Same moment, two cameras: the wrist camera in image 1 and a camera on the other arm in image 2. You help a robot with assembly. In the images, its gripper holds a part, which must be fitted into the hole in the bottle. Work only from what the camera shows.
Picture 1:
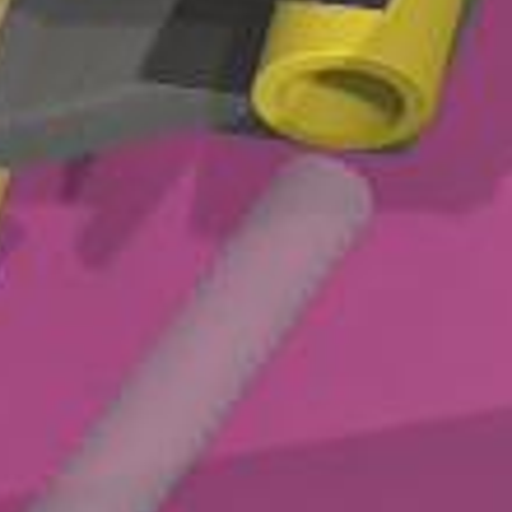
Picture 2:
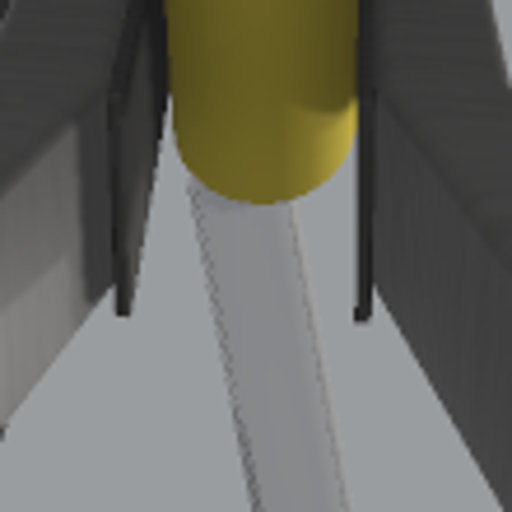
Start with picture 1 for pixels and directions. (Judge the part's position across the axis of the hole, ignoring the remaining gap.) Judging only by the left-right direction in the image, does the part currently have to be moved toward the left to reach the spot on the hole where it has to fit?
Yes

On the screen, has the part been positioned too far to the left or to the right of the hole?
It has been positioned too far to the right.

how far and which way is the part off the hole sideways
1.0 mm right

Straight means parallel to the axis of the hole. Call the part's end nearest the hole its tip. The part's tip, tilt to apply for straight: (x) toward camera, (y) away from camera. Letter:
x

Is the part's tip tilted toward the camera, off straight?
No.

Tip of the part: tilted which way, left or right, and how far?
18.1° to the right

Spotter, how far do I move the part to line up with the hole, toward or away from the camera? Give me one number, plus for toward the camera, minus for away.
+2.6 mm

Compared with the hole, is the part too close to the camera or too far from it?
Too far
